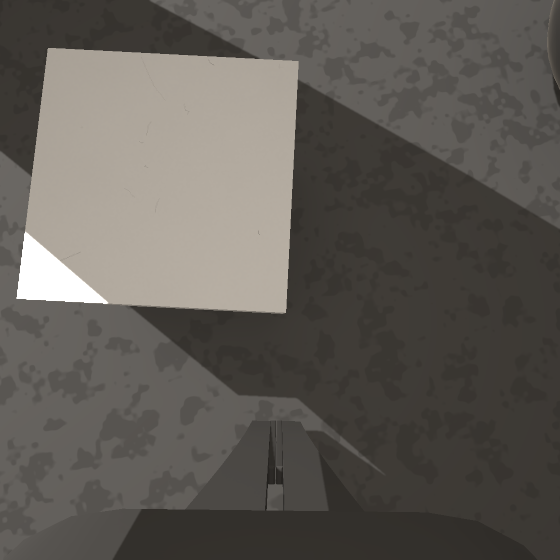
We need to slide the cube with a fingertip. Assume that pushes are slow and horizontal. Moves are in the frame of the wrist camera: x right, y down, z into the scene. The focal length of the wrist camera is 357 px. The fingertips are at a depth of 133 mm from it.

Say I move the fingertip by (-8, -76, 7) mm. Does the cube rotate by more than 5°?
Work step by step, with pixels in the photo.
The push goes from (276, 426) to (256, 225).
In the photo, it goes mostly up.
The center of mass is at (193, 212). Projected to the push's height, it's at (205, 227).
The push's line passes right of the center of mass.
Pushing up, right of the center of mass, turns it counterclockwise.
Answer: Yes.
